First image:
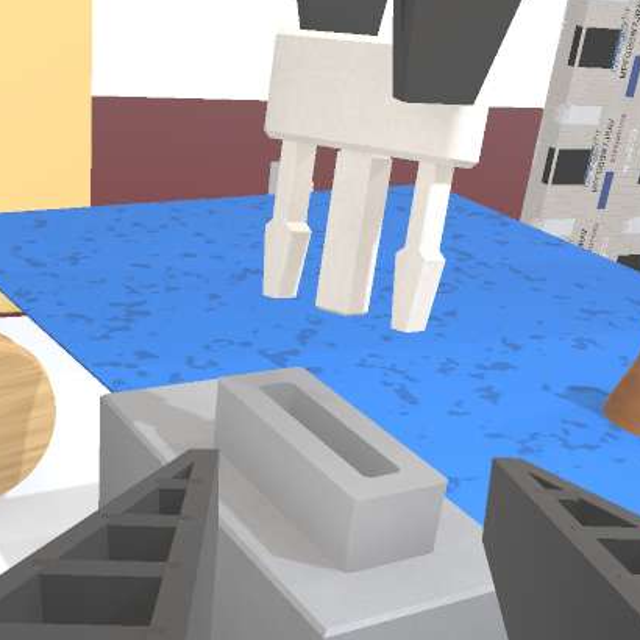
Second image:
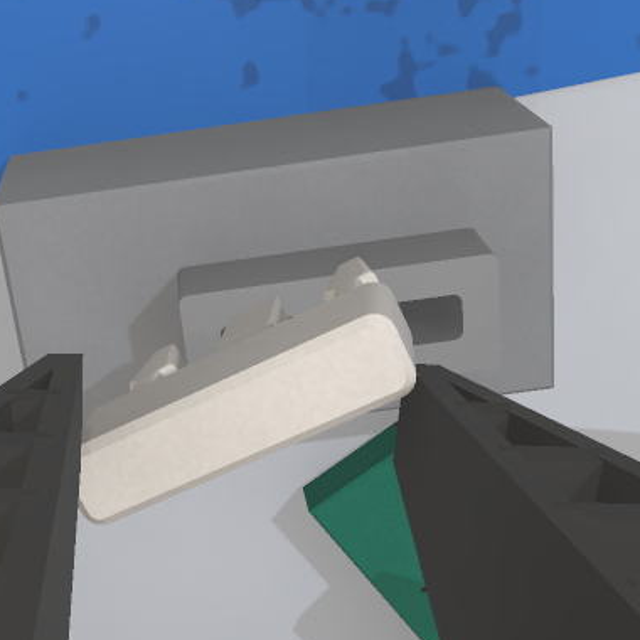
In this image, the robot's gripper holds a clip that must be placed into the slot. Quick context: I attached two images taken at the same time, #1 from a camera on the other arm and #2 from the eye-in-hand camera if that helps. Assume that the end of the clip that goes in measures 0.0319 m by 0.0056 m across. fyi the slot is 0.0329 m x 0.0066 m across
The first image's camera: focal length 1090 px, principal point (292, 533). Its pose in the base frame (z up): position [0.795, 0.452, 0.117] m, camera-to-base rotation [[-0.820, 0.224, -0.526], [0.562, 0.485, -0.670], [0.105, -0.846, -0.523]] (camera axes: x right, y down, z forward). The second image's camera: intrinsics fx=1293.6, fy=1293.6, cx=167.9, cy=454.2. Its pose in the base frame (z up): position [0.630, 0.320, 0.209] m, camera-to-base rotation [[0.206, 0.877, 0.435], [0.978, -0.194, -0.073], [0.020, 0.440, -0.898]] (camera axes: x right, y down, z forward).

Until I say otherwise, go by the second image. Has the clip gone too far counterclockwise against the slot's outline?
Yes
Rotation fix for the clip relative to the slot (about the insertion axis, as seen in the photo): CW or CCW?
CW
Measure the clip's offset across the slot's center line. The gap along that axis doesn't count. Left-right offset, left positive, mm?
9.4 mm
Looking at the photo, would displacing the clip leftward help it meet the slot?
No
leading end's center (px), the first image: (340, 312)
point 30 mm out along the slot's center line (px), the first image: (351, 235)
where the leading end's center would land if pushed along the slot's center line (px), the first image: (330, 390)
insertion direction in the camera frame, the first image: [-0.11, 0.85, 0.52]
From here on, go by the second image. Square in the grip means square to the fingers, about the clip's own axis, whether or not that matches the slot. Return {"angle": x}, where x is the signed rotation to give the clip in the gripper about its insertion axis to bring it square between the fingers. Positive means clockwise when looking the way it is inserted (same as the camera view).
{"angle": 29.6}
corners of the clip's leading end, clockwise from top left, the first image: (261, 294), (282, 293), (426, 330), (406, 332)
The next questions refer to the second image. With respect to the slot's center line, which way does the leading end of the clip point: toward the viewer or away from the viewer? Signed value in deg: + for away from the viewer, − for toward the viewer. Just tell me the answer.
9.1
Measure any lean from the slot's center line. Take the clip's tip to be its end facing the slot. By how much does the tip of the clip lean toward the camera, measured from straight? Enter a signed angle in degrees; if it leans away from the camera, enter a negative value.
-9.1°
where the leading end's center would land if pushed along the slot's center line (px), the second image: (254, 289)
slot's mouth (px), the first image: (325, 426)
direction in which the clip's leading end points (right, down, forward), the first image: [-0.14, 0.93, 0.34]
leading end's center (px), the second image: (263, 325)
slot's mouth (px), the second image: (342, 332)
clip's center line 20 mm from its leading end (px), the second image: (249, 369)
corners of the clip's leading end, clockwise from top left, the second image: (152, 353), (360, 255), (379, 296), (172, 391)
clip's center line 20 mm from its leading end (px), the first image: (361, 181)
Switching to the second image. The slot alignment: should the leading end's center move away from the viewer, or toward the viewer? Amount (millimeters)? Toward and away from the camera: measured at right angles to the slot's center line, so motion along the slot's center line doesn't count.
away, 10.0 mm
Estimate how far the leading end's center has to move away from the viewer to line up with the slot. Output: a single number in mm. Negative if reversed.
10.0
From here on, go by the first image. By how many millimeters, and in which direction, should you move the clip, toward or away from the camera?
13.7 mm toward the camera
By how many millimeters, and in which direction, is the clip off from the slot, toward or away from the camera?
13.7 mm away from the camera
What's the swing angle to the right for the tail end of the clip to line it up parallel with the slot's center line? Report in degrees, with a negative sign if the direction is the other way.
-1.1
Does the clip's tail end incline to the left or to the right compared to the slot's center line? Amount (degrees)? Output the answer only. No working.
right, 1.1°
